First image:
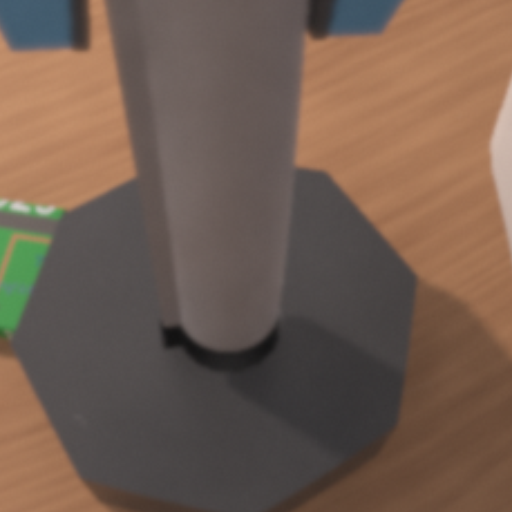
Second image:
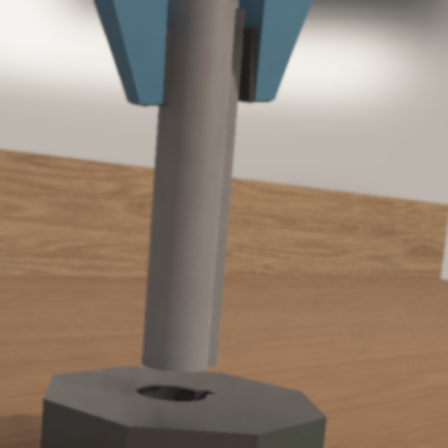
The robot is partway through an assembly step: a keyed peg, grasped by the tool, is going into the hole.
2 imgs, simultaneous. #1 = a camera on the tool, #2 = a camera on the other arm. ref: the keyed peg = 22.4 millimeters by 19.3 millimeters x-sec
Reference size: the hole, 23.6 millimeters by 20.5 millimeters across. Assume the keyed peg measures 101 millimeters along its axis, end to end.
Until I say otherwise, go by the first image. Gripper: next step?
It's lined up and straight, so slide it straight in.
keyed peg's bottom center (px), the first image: [228, 304]
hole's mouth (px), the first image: [229, 324]
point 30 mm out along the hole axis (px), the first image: [227, 251]
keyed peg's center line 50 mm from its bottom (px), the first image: [226, 148]
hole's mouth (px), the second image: [171, 392]
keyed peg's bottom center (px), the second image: [174, 365]
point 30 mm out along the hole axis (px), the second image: [179, 291]
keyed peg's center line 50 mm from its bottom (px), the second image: [186, 192]
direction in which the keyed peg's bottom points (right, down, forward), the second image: [-0.07, 0.98, 0.17]
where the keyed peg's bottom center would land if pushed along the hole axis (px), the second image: [171, 393]
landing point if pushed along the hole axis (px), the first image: [229, 322]
